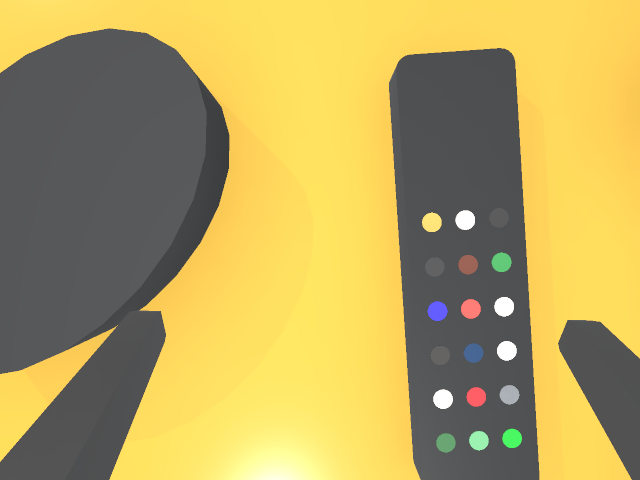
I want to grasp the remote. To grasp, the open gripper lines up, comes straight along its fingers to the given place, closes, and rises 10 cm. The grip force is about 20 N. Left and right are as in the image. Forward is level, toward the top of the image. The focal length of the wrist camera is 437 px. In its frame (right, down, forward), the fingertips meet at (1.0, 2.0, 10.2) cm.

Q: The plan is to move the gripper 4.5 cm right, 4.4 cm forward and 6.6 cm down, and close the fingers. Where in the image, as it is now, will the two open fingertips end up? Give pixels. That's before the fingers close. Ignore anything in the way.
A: (343, 172) and (587, 177)

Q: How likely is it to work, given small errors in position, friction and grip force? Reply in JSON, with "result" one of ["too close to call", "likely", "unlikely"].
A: {"result": "likely"}

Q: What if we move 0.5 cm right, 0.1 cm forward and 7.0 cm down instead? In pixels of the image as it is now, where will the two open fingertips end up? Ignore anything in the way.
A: (240, 282) and (476, 287)
